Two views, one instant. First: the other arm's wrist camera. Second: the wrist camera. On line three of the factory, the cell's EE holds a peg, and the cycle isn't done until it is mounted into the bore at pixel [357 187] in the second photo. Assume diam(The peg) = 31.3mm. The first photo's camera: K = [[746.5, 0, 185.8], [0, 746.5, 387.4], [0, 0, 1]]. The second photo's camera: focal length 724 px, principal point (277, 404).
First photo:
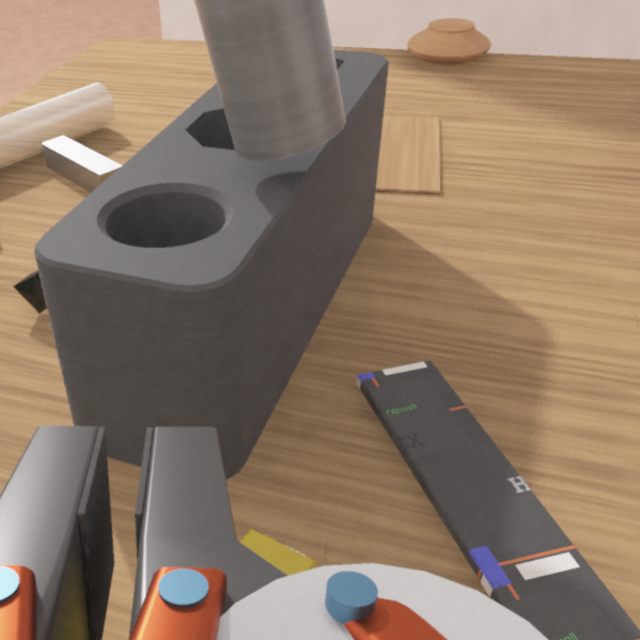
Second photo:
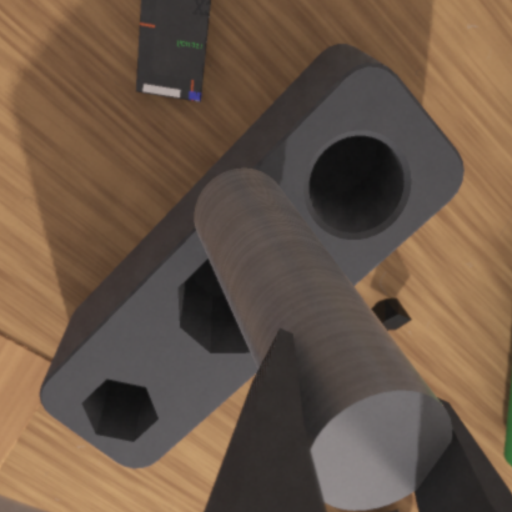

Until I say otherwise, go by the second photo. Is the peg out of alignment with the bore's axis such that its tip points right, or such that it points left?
Left
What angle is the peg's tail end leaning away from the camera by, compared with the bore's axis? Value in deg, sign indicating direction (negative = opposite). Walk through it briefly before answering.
If it were straight, the peg would be seen about 16° from end-on
It's seen about 26° from end-on
Its tail end leans 26 - 16 = 10° farther from the camera, so its tip points closer to the camera
So: 10
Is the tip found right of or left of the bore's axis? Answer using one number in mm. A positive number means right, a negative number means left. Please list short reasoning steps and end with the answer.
Tip at (240, 215), bore at (357, 187)
Gap along the axis ≈ 11.5 mm
Pushed straight in, it lands at (240, 205)
Its miss has a component of 117.1 px left
Scale that way ≈ 2.93 px/mm
Offset = 117.1 / 2.93 = 40.0 mm
So: -40.0
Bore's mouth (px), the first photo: (164, 213)
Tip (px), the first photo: (289, 133)
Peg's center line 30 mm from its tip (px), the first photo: (264, 22)
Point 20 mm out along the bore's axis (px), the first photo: (158, 141)
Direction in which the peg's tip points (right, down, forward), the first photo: [0.30, 0.74, 0.60]
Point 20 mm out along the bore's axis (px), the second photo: (367, 203)
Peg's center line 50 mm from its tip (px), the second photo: (282, 285)
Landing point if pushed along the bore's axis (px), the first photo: (288, 172)
